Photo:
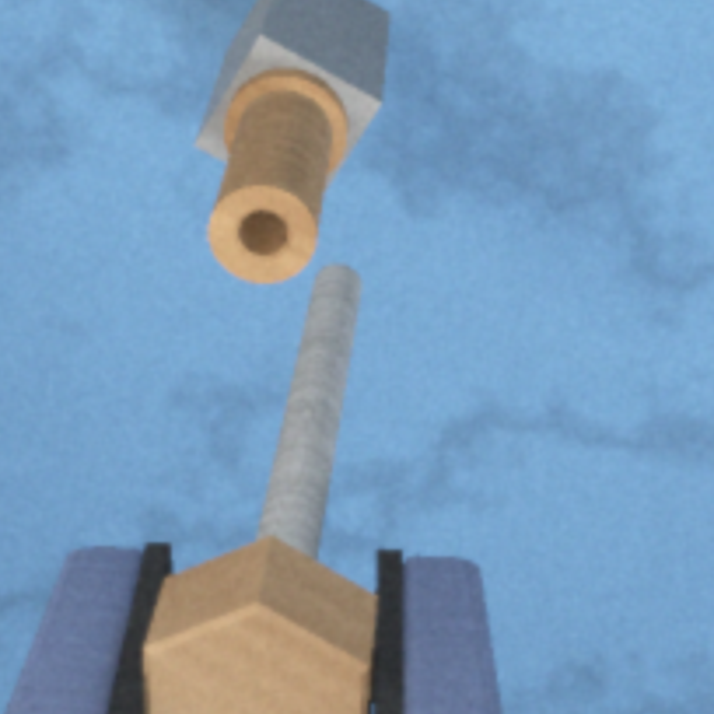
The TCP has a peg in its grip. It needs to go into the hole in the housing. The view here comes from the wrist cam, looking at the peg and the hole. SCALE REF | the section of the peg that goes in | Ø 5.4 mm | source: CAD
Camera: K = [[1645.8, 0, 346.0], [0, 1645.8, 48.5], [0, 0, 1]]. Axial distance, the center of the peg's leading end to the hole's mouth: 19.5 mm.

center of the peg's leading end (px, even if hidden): [338, 283]
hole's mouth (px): [262, 235]
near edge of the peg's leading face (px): [341, 265]
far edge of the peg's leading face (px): [335, 300]
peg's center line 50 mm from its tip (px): [283, 564]
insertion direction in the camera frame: [0.05, -0.35, 0.93]
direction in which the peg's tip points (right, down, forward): [0.09, -0.33, 0.94]
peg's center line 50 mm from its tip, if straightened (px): [302, 575]
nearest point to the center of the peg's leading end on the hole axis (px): [244, 314]
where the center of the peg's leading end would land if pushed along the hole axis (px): [347, 206]

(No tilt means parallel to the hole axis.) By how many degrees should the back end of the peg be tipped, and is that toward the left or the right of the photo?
2°, toward the right.

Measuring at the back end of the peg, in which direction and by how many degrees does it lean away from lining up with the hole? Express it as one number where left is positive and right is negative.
+2°

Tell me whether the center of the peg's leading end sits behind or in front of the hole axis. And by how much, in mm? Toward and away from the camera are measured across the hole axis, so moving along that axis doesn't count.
in front, 5.9 mm

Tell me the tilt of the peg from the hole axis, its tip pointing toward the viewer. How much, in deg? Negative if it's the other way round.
-1

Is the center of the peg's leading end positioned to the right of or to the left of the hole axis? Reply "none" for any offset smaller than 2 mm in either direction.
right
